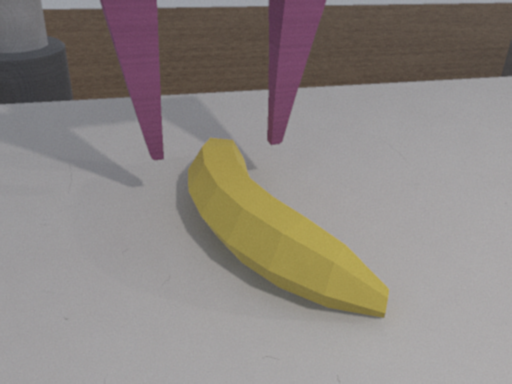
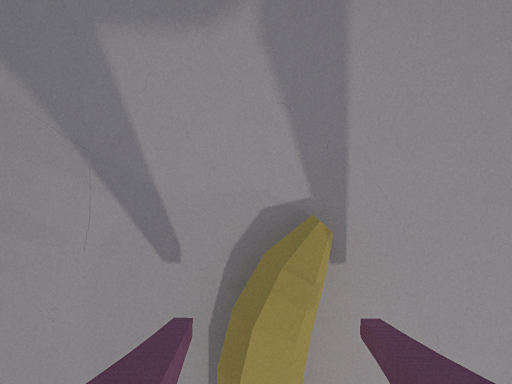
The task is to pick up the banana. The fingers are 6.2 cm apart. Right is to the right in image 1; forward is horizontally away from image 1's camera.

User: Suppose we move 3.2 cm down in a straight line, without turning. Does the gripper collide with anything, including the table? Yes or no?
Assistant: Yes
